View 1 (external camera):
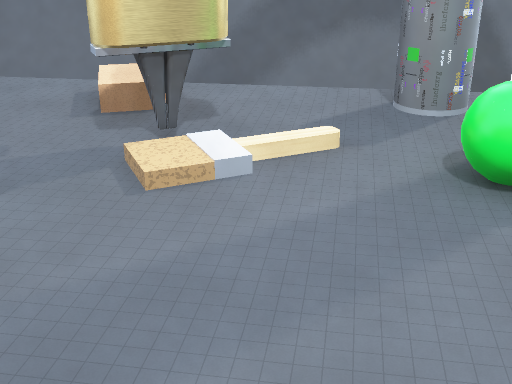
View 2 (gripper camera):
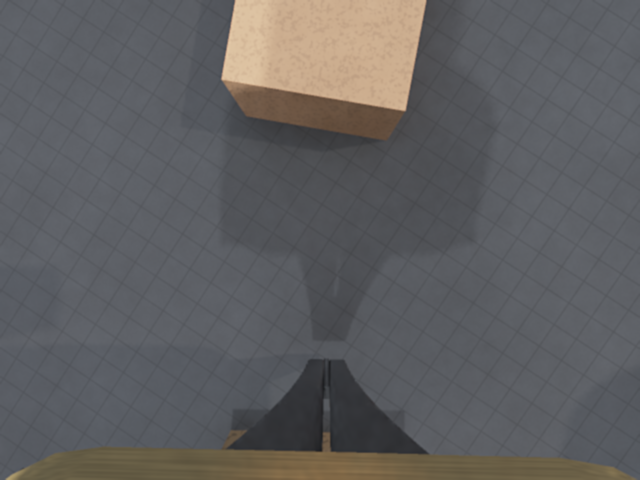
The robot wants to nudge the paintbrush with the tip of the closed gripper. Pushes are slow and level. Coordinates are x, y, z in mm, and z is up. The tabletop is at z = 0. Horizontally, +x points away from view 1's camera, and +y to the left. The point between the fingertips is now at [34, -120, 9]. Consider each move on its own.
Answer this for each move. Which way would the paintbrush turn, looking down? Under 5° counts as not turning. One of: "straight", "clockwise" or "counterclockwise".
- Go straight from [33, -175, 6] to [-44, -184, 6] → clockwise
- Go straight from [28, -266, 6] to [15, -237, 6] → straight
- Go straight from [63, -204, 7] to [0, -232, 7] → clockwise
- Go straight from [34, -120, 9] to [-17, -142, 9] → counterclockwise
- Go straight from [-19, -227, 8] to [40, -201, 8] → counterclockwise
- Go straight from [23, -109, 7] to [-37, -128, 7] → counterclockwise
